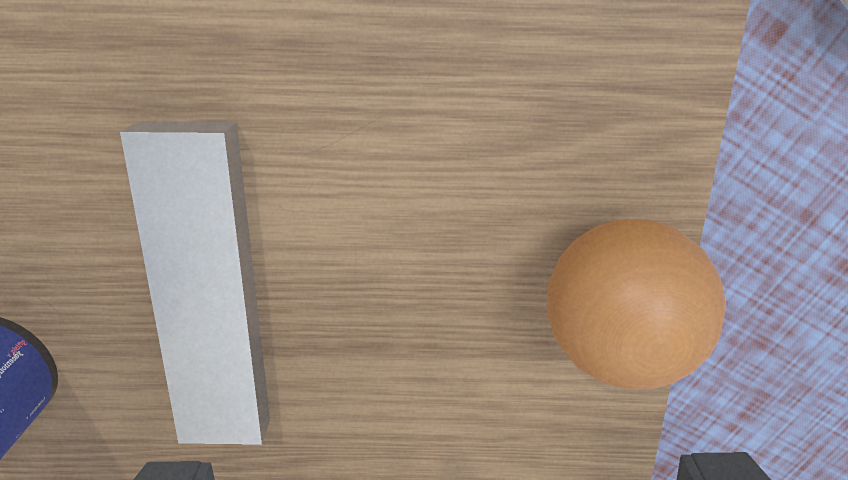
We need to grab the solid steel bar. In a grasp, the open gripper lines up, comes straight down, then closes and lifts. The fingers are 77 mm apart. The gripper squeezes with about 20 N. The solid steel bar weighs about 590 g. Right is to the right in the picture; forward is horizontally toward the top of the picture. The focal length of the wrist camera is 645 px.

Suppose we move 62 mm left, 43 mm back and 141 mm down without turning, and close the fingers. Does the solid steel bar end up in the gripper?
No

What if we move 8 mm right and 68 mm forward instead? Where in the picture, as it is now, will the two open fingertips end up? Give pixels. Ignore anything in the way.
(208, 69) and (829, 51)
